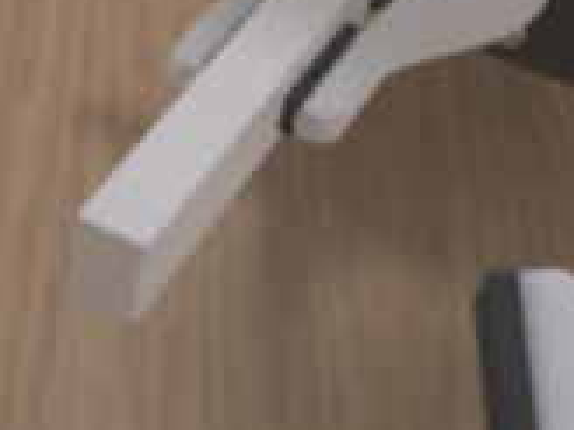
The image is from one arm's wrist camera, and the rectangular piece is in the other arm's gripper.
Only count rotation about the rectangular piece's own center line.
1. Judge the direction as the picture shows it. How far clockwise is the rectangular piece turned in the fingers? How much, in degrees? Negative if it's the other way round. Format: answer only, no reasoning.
2
